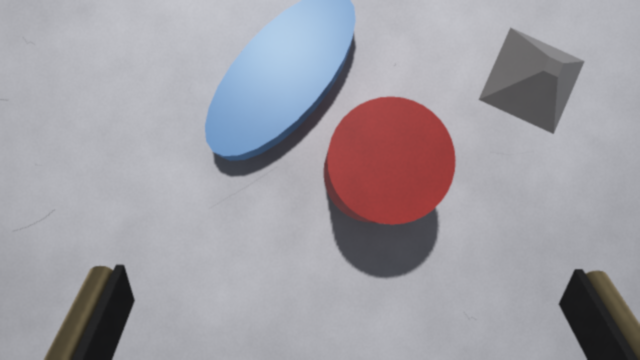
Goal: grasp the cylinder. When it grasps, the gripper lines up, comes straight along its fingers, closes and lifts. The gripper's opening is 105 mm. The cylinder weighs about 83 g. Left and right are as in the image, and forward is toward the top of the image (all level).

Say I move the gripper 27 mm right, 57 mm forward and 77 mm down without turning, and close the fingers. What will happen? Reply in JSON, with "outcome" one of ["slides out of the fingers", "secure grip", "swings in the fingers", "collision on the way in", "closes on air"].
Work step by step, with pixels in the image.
Open fingertips: (271, 115) and (527, 119)
Their height above the table: 34 mm
Way in: clear.
The fingers overlap it by 30 mm from their tips.
Width at the pads: 47 mm
Once gripped, the pads press on it head-on.
Weight: about 83 g
Center of mass: (381, 167)
The pads can hold that.
Answer: {"outcome": "secure grip"}
